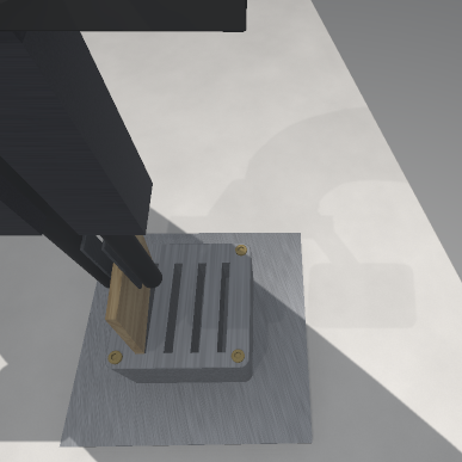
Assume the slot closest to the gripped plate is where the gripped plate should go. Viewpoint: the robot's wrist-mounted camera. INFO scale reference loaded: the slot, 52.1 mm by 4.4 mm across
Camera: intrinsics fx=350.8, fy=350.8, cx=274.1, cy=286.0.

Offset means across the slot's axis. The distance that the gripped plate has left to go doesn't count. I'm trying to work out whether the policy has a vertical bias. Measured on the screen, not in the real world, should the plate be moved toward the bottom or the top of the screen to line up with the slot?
Top
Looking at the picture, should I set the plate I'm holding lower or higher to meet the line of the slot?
higher
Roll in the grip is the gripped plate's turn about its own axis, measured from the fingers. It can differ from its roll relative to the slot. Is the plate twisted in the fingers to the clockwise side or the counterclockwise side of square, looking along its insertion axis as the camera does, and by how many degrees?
the counterclockwise side, 3.1 degrees
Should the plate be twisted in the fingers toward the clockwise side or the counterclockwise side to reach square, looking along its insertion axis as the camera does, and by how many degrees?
the clockwise side, 3.1 degrees
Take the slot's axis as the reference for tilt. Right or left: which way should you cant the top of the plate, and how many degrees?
Left, 6.3 degrees
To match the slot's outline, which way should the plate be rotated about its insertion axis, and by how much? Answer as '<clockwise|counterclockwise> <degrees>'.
clockwise 3.1
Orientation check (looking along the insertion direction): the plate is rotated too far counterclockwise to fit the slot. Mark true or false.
True
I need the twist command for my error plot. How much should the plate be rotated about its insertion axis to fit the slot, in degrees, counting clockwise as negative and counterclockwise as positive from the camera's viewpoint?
-3.1°
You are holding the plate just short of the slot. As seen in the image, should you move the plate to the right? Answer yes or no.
No
